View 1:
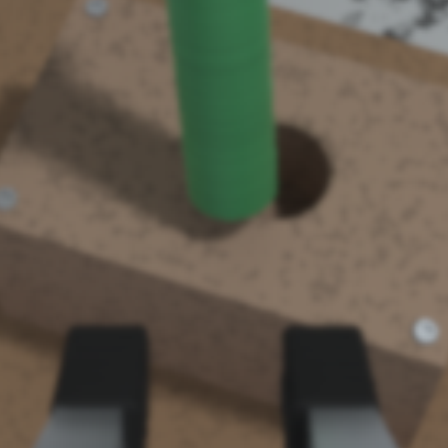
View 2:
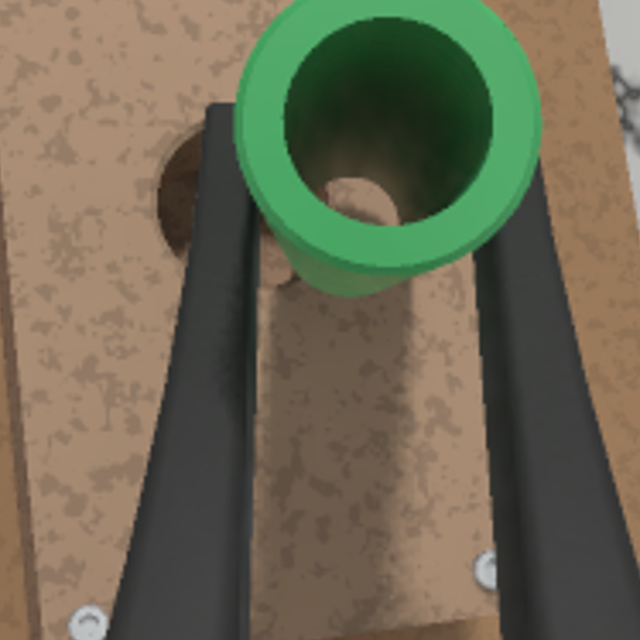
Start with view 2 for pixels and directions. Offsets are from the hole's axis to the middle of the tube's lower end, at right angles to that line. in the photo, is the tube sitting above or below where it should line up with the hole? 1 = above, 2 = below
2
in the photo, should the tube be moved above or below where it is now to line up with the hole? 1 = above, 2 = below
1
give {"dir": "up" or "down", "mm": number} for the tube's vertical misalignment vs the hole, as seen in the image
{"dir": "down", "mm": 4.5}
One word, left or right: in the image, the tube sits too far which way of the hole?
right
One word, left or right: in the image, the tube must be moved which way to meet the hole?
left
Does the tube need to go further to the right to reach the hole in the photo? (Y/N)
N
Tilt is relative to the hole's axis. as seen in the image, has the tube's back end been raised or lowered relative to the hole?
it's been lowered.
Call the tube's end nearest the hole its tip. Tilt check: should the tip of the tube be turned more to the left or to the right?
left
